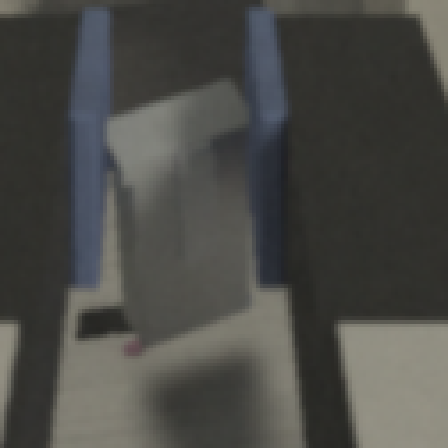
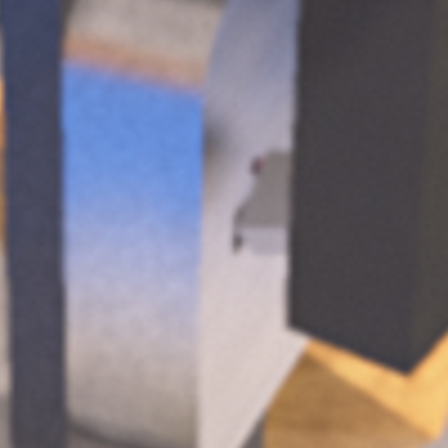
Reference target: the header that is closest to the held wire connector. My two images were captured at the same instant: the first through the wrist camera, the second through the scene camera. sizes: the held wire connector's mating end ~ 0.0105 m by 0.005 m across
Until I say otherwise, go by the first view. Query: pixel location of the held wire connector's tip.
[187, 310]
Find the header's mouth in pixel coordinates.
[136, 317]
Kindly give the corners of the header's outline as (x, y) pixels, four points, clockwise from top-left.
[77, 310], [195, 292], [196, 324], [74, 342]
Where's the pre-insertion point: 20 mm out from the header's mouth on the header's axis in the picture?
[99, 113]
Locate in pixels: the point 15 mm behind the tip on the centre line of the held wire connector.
[180, 188]
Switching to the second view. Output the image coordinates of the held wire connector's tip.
[260, 202]
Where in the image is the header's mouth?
[253, 208]
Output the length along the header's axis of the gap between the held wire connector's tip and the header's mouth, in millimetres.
3 mm
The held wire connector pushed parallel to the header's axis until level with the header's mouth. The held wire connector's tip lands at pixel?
[235, 195]
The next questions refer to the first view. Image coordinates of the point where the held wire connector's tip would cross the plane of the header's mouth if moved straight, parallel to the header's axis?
[192, 338]
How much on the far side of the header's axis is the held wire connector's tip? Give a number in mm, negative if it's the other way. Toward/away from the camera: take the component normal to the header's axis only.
-6
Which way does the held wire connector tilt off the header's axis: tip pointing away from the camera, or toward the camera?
Away
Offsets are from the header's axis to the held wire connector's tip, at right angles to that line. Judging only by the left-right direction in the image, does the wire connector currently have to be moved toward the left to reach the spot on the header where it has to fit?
Yes
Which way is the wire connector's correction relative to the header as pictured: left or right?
Left
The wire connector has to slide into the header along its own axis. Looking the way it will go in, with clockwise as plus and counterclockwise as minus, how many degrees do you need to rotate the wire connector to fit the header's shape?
+22°
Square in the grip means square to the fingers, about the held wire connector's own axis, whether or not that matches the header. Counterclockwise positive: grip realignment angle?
-24°
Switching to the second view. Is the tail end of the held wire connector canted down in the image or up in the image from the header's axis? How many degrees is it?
Up, 12 degrees
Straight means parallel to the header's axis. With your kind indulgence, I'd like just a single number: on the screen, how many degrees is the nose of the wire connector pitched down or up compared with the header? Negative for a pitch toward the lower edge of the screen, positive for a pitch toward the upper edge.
-12°
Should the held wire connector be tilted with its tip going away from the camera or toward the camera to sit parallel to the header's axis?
Toward
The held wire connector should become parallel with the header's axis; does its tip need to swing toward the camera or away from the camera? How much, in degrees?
Toward, 18 degrees
